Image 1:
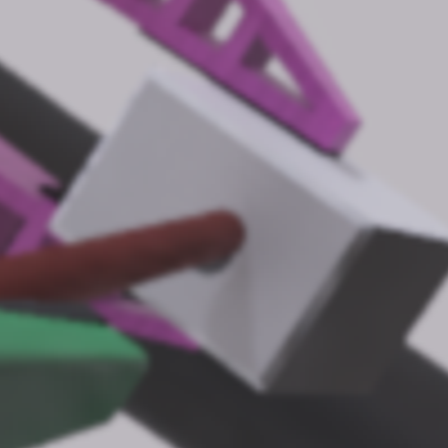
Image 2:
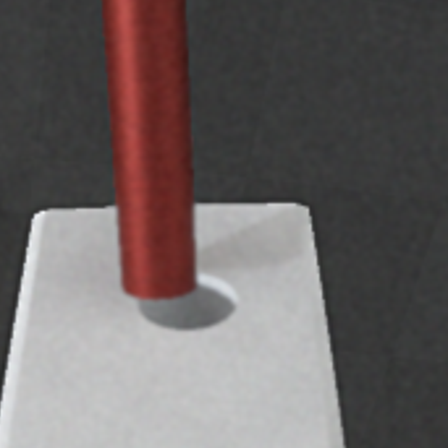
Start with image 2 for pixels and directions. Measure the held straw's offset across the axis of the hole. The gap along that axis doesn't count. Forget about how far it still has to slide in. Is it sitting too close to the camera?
No

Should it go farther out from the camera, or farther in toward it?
Farther in toward the camera, 1.0 mm.

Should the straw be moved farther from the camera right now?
No

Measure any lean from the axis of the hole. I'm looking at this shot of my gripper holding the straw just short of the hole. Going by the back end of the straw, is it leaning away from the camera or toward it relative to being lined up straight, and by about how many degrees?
Away from the camera, 13°

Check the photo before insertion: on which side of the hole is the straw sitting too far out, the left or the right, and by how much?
The left, 1.7 mm
